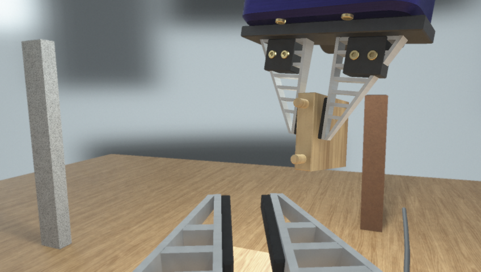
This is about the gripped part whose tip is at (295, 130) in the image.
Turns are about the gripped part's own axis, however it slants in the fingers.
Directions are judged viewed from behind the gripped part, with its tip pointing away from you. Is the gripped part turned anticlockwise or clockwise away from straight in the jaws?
Clockwise
